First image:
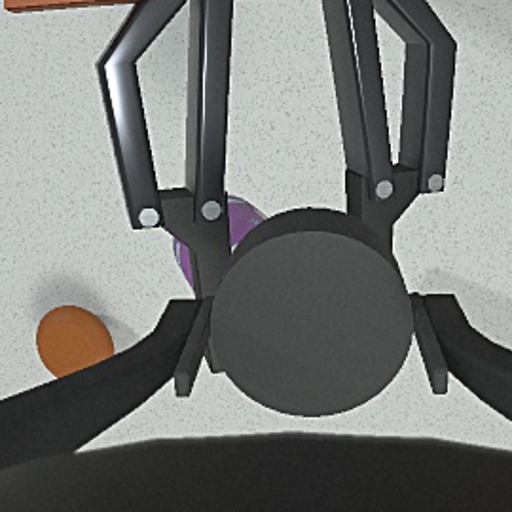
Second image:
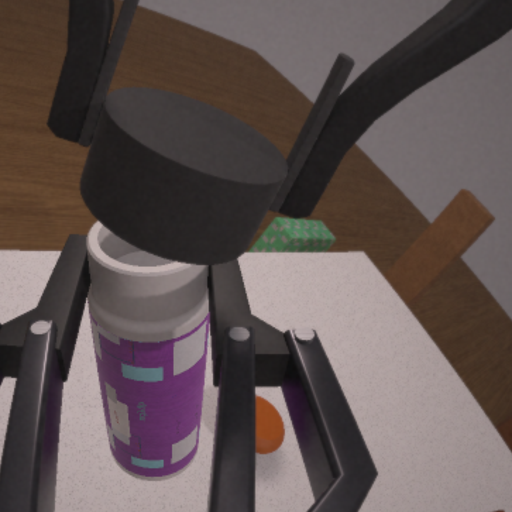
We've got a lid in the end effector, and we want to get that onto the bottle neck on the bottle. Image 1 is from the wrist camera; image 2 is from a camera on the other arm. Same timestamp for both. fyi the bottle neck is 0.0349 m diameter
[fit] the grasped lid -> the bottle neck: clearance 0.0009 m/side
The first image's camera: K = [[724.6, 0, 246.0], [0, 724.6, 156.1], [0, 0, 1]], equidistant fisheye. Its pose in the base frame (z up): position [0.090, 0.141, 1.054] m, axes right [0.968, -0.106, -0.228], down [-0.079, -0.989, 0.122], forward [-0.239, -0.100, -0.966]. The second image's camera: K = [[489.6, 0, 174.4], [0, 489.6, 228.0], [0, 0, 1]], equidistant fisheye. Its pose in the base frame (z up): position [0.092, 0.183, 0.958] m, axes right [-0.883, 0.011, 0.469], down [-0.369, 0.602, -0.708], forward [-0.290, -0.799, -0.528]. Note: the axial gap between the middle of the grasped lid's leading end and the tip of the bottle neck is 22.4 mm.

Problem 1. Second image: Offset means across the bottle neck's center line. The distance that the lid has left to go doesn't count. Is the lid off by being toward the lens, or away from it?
Toward the lens, 21 mm.

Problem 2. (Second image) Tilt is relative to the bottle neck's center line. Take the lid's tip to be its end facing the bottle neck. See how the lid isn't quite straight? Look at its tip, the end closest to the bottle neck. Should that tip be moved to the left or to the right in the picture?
Right

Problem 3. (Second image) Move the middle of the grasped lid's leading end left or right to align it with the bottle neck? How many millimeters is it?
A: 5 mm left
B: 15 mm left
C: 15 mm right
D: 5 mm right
A

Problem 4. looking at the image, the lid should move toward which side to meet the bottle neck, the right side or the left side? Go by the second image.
the left side
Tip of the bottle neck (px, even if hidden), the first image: [308, 340]
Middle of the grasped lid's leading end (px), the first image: [312, 294]
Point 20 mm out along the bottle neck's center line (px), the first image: [335, 371]
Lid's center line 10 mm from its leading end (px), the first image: [312, 311]
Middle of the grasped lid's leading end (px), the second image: [167, 205]
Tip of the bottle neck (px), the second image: [148, 235]
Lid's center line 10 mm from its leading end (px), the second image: [183, 167]
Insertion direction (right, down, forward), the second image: [-0.01, 0.83, 0.56]
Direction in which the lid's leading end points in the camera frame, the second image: [-0.34, 0.79, 0.51]
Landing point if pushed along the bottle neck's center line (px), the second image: [166, 284]
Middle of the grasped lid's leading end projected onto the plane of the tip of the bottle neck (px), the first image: [282, 267]
